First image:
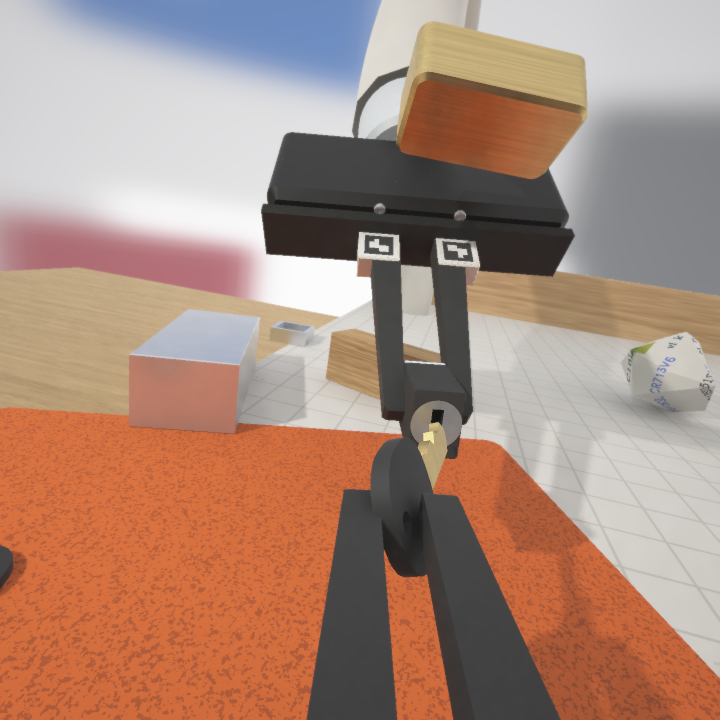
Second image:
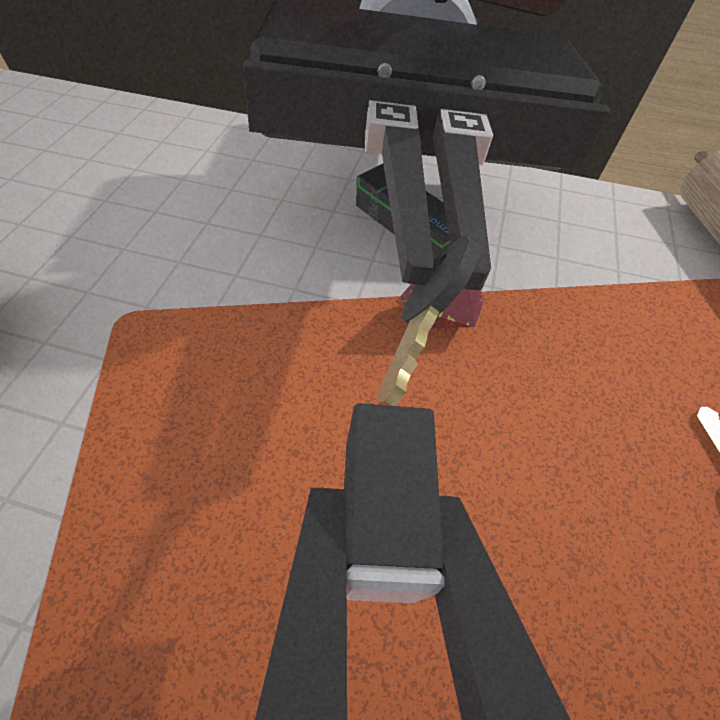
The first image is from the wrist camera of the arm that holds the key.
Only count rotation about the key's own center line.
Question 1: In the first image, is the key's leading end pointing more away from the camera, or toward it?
Away
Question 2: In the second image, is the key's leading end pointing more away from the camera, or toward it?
Toward
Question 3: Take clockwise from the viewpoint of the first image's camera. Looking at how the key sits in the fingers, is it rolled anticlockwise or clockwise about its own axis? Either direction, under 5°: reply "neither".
Anticlockwise
